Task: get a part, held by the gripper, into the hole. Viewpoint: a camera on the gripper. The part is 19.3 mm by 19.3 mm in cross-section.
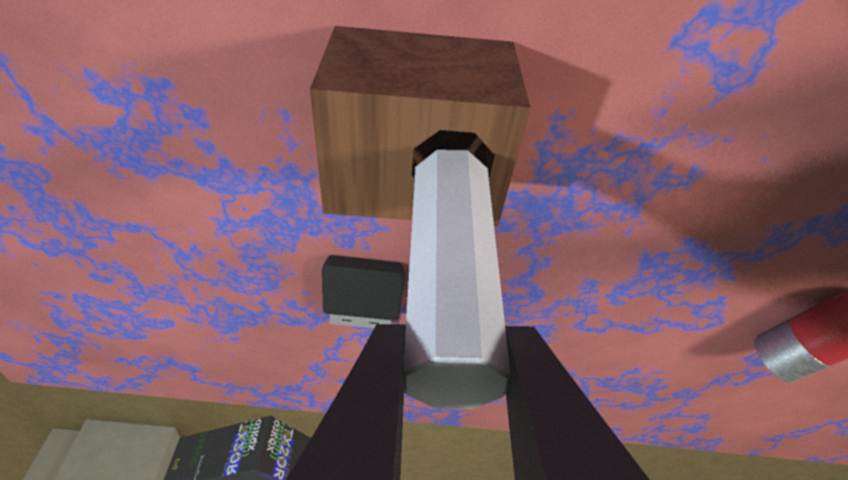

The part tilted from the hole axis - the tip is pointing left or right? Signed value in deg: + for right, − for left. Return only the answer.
0

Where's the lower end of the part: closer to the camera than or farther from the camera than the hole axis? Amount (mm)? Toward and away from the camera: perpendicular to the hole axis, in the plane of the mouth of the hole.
farther, 2.2 mm

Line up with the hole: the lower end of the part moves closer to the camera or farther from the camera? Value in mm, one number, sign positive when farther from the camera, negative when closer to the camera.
-2.2
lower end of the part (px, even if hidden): [450, 178]
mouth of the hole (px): [452, 165]
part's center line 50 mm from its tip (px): [454, 333]
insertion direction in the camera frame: [0.03, -0.72, 0.69]
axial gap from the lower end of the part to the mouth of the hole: 2.8 mm
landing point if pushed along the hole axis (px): [450, 171]
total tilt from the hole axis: 0°
